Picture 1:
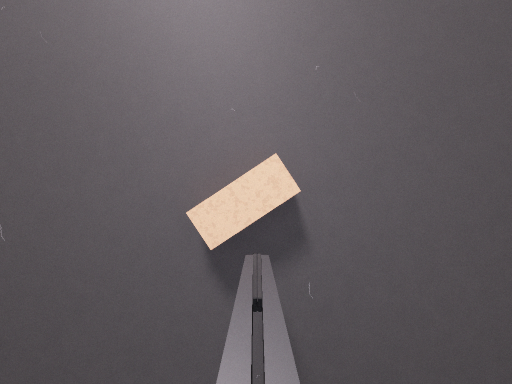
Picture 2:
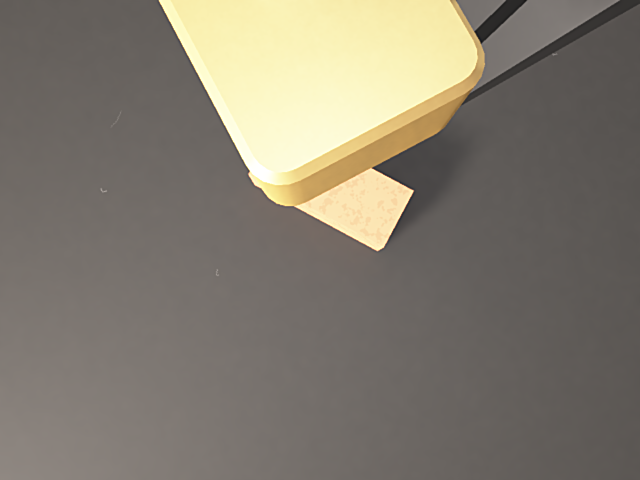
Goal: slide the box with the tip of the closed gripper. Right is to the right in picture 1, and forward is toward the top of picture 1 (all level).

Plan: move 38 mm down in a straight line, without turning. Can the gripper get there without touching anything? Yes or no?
No
